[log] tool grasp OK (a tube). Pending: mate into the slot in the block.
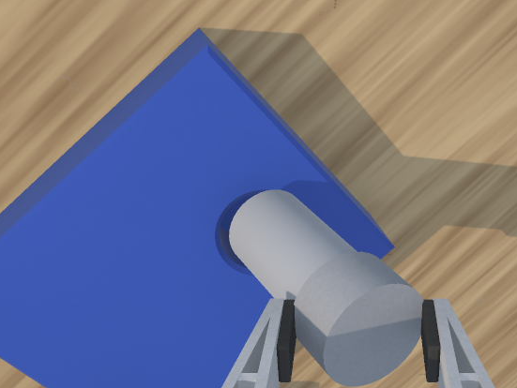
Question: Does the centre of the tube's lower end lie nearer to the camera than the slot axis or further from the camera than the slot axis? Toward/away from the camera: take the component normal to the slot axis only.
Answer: nearer

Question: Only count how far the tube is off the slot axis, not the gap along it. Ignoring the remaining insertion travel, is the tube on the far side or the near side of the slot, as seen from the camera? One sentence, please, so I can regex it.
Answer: It is on the near side.

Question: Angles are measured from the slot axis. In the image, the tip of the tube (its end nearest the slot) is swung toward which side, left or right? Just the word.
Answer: left

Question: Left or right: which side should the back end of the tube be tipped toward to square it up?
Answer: Left

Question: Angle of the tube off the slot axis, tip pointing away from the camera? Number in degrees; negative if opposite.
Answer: -11

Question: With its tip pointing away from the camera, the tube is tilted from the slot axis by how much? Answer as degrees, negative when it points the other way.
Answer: -11

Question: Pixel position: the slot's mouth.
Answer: (262, 234)

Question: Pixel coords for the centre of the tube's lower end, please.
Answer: (265, 225)

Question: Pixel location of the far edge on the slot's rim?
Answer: (276, 268)

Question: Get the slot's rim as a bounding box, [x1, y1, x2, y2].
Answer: [220, 195, 303, 271]

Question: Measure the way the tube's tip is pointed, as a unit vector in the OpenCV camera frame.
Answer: [-0.53, -0.48, 0.70]

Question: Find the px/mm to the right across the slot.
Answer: 4.1

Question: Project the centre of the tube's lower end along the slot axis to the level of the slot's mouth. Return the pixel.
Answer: (262, 216)
